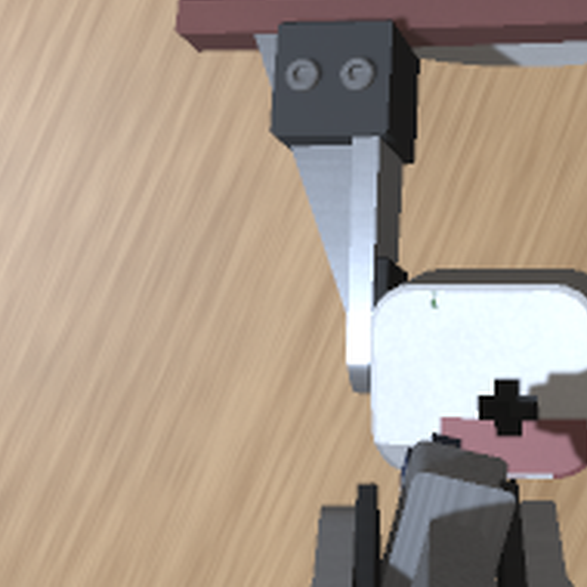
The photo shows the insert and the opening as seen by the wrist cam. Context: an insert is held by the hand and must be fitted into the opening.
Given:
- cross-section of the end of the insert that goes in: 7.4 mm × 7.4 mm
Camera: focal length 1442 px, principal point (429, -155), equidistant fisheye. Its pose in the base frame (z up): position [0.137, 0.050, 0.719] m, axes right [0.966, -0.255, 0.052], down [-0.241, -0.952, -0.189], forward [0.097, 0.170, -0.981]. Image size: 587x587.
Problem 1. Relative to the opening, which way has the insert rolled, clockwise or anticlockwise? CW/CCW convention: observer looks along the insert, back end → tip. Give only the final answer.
clockwise
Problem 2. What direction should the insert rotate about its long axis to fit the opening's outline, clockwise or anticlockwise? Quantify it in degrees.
16.0° anticlockwise
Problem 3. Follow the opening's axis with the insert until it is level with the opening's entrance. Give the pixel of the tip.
(484, 410)
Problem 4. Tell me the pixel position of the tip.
(438, 466)
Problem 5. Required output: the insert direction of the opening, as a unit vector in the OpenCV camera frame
[0.21, 0.16, 0.96]
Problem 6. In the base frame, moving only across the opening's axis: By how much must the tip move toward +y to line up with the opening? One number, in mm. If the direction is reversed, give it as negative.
-0.4
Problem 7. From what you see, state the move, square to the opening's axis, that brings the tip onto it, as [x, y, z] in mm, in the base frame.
[2.9, -0.4, 0.8]
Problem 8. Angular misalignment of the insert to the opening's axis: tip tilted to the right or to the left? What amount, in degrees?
12.5° left
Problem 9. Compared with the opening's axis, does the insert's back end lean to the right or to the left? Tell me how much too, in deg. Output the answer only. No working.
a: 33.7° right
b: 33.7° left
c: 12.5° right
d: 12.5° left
c
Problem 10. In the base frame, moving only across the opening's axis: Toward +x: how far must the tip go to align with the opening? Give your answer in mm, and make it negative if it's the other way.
2.9
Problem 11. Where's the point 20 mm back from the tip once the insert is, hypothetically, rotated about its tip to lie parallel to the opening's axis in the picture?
(393, 518)
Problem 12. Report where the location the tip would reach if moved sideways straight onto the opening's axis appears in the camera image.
(465, 464)
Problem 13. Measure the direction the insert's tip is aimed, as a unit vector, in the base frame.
[0.06, 0.03, -1.00]
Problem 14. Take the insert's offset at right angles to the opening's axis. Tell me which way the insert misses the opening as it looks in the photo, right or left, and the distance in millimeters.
Left, 3.0 millimeters
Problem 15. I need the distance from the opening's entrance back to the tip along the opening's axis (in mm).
27.9
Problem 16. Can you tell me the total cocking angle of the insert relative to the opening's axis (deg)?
12.5
